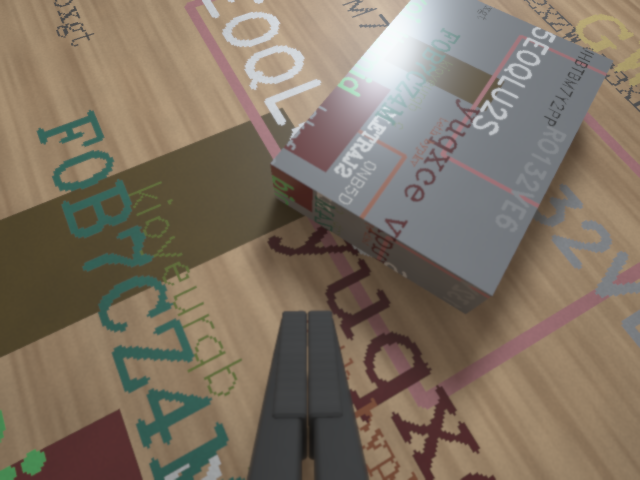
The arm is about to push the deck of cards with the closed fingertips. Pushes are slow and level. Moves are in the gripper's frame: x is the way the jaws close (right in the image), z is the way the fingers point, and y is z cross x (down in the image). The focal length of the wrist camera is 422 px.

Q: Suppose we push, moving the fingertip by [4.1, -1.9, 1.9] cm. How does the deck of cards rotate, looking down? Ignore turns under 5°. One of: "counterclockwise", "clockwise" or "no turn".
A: counterclockwise

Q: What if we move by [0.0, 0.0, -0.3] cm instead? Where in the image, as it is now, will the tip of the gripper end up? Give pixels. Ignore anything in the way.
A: [307, 334]

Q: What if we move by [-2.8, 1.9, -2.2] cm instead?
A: [181, 461]
